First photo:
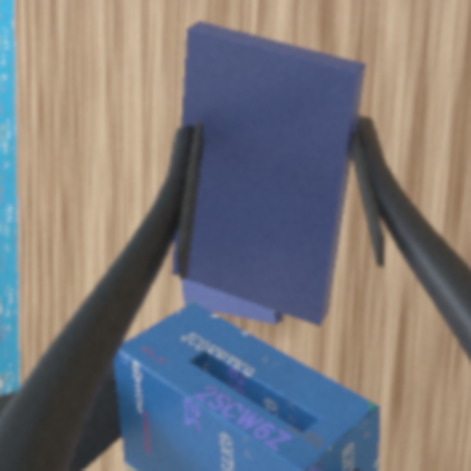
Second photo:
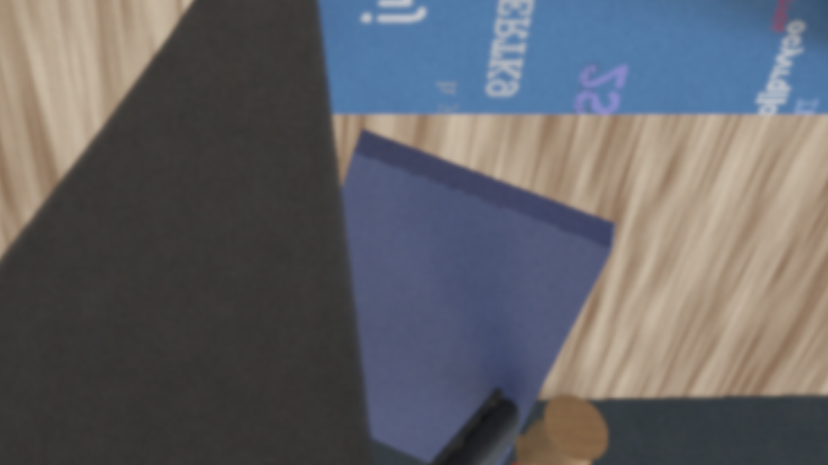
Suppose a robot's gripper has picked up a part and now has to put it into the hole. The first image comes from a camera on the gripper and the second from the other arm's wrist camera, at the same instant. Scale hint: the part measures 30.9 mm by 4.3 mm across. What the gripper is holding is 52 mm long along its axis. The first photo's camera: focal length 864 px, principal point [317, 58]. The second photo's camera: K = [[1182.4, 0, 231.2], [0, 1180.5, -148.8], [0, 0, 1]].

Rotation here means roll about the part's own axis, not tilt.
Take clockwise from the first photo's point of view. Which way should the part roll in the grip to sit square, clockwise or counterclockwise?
Counterclockwise

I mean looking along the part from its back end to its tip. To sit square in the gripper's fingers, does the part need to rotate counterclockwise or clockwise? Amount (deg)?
25 degrees counterclockwise

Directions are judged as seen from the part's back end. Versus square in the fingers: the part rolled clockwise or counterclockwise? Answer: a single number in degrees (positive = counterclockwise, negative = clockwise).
-25

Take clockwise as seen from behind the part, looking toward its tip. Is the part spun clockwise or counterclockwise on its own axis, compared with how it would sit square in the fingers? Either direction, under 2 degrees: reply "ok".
Clockwise
